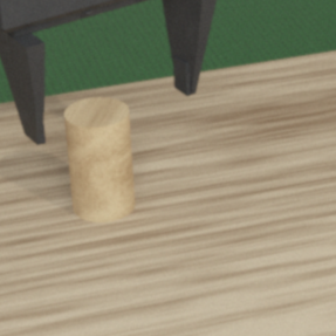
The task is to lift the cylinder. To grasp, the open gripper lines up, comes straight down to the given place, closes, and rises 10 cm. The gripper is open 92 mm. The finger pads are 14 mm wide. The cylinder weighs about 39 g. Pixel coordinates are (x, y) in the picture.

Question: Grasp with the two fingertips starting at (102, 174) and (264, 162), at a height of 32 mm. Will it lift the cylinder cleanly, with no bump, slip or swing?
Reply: No.
